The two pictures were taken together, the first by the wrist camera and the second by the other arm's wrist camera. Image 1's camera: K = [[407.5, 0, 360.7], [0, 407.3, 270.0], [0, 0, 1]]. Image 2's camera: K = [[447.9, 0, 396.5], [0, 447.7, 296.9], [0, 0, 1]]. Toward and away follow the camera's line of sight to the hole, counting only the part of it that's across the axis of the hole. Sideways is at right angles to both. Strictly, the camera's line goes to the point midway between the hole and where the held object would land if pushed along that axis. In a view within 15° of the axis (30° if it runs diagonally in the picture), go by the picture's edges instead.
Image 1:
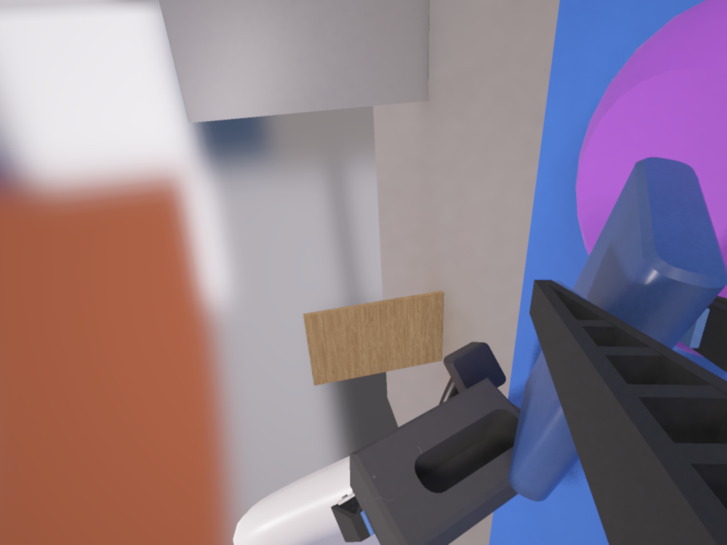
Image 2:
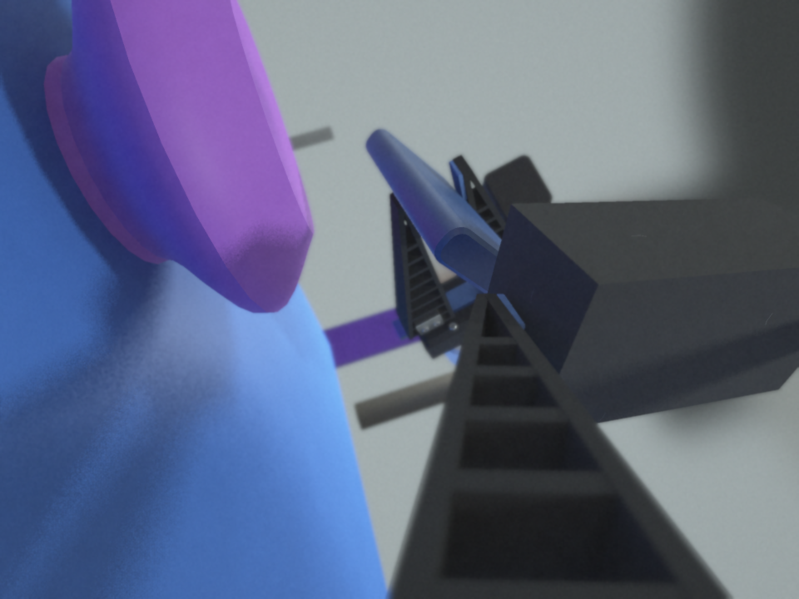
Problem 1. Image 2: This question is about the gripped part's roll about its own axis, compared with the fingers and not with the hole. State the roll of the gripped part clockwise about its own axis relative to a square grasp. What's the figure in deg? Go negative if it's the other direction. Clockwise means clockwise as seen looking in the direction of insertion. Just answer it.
25
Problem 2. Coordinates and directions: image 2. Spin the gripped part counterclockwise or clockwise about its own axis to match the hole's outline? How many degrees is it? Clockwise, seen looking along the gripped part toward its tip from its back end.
clockwise, 35 degrees
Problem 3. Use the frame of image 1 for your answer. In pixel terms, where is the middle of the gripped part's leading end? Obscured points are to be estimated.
[535, 433]
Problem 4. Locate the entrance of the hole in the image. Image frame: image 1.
[471, 447]
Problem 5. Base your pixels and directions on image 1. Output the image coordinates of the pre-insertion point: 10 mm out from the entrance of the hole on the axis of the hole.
[476, 435]
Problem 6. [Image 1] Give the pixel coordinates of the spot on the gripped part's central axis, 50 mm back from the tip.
[590, 345]
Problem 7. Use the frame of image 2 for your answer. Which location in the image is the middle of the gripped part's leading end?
[496, 277]
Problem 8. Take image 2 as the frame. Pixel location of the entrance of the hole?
[585, 274]
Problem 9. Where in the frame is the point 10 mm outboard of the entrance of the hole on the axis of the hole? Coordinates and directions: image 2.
[564, 255]
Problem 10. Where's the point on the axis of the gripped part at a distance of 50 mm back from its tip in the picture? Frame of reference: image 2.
[440, 206]
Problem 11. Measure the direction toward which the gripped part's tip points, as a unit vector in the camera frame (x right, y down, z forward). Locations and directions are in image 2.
[0.26, 0.58, -0.77]
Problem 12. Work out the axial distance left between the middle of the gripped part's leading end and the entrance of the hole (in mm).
18.7 mm
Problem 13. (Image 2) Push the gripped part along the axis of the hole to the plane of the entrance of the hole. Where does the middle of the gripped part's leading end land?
[526, 315]
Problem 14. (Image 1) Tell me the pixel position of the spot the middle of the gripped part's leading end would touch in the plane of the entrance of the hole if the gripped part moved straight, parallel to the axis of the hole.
[520, 457]
